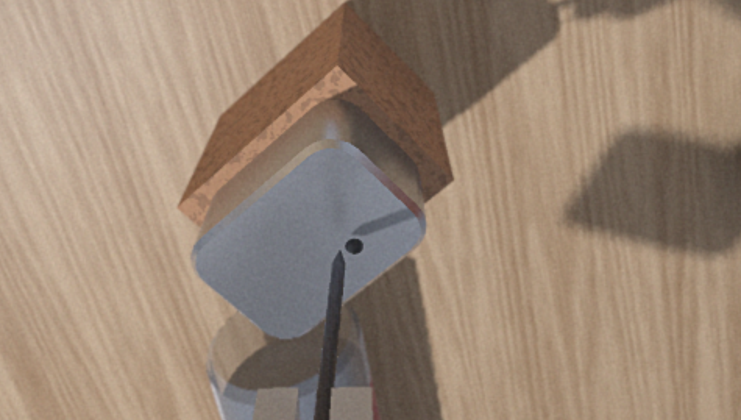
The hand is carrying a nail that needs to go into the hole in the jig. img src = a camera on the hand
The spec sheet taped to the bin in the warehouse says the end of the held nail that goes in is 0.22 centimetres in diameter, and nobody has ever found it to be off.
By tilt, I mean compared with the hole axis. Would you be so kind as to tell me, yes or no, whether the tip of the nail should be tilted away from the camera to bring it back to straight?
Yes
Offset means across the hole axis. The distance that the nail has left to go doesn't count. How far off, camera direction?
1 mm too close to the camera.
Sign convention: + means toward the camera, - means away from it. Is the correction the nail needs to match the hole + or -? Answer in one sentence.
The correction is -.
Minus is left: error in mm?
-2 mm
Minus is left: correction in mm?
2 mm
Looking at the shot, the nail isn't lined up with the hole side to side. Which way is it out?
Left
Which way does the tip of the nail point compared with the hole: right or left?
Right
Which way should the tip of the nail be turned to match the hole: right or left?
Left
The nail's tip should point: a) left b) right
a
